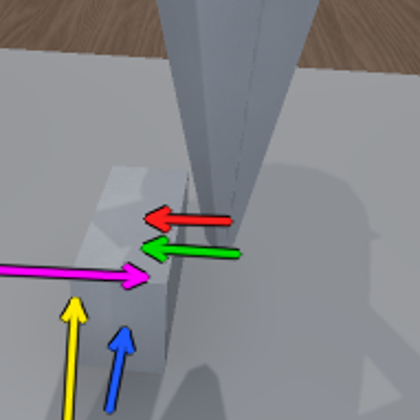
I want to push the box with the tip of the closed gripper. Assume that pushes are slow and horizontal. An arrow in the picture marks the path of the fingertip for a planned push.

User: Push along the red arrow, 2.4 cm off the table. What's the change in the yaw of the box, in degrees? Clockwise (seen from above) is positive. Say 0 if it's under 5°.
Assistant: -22
